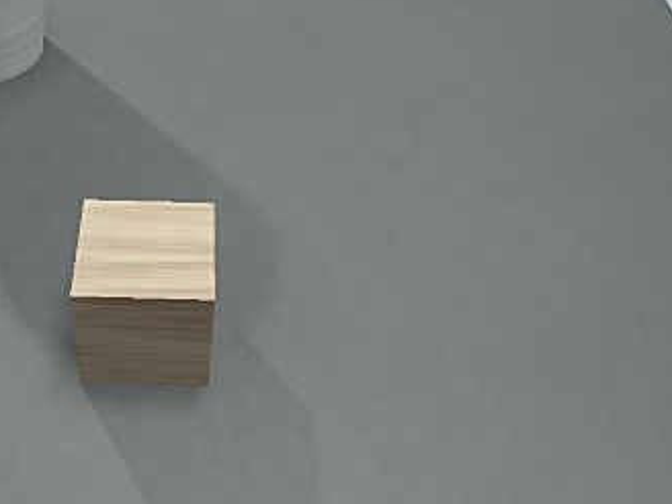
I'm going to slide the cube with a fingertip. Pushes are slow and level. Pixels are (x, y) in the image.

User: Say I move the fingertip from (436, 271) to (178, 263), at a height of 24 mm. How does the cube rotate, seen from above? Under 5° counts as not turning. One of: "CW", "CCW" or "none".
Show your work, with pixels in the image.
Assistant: In the image, it goes mostly left.
The center of mass is at (146, 293). Projected to the push's height, it's at (146, 263).
The push's line passes through the center of mass.
Pushing left, through the center of mass, slides it with almost no turn.
Answer: none
